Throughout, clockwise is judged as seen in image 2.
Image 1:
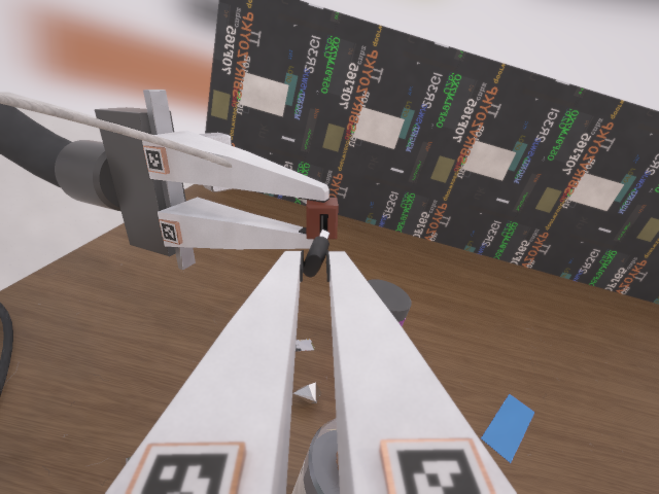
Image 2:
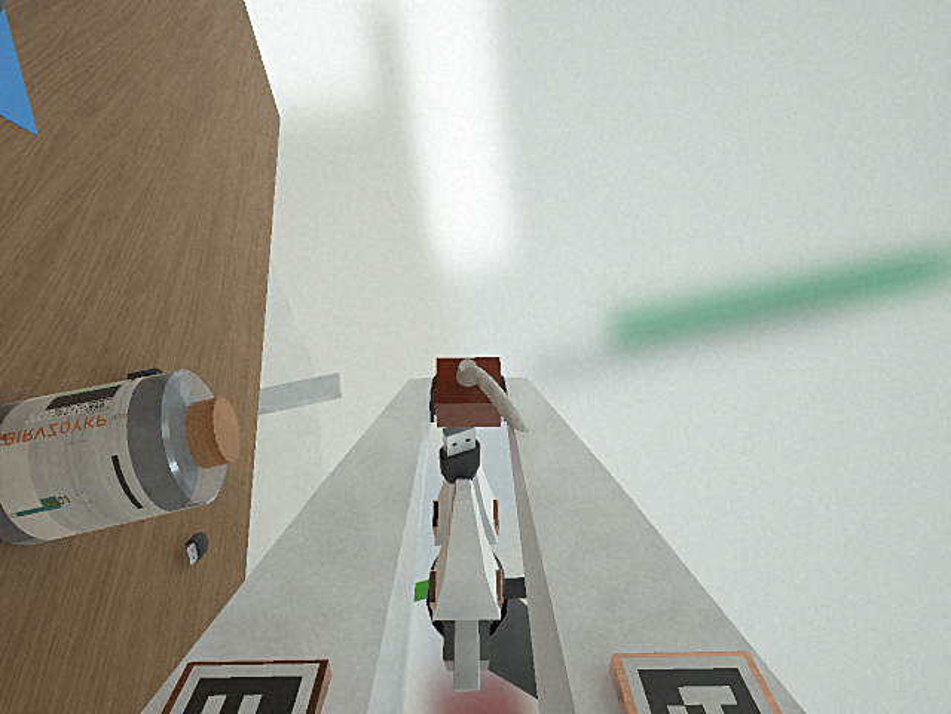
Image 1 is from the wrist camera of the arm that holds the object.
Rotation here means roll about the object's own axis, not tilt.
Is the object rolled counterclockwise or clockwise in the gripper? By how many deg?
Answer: 21.0° counterclockwise
